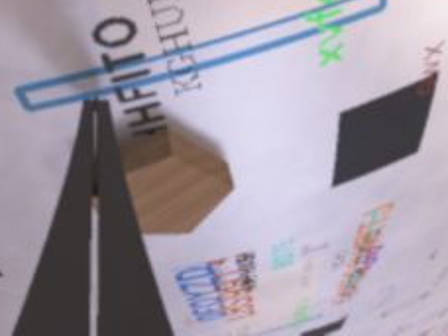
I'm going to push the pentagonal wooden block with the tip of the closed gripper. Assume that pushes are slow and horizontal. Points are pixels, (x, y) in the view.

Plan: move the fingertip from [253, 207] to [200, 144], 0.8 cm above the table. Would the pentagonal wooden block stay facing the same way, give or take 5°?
No
